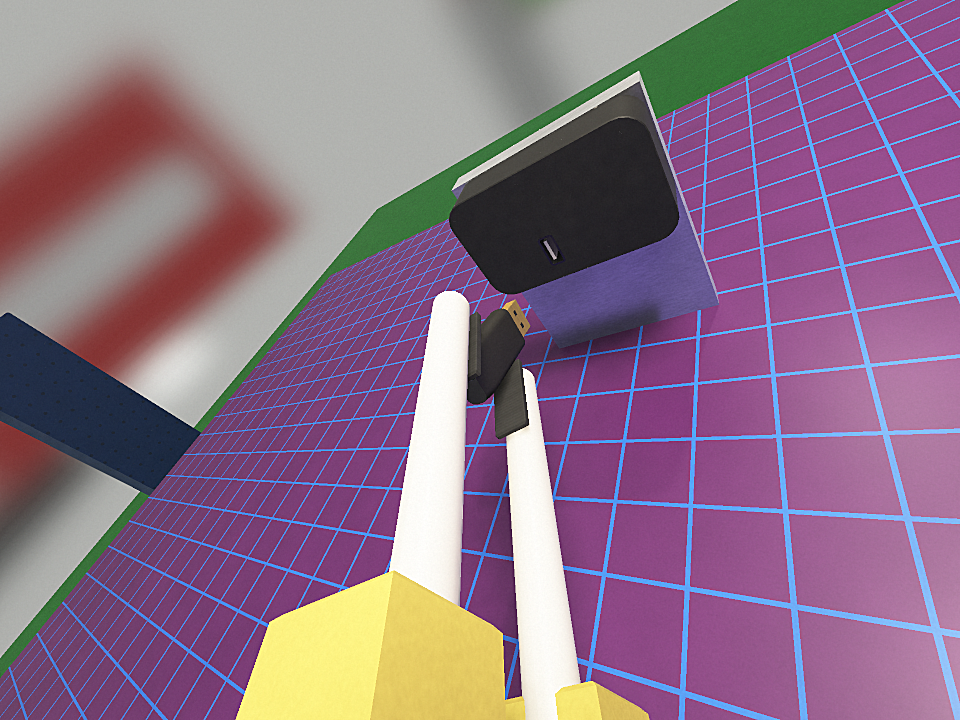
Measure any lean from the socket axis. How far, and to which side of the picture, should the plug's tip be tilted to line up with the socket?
11° to the left
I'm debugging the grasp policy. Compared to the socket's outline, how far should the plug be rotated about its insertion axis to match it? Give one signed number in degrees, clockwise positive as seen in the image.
4°
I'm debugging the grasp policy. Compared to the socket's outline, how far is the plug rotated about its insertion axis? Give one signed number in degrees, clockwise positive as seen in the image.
-4°
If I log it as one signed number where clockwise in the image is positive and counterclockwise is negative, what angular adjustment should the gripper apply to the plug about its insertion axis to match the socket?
4°
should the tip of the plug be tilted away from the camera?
no
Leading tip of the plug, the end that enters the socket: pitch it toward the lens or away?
Toward the lens
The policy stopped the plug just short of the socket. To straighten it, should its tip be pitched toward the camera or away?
Its tip should be pitched toward the camera.
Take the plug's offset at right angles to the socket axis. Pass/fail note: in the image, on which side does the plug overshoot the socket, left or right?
Left
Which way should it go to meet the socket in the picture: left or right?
Right
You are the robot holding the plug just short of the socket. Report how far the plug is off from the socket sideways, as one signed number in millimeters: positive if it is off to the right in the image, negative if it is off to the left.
-6.9 mm
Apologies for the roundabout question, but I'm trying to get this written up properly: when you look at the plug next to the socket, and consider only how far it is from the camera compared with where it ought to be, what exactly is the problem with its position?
It's too far from the camera
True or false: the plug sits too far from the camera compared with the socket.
True
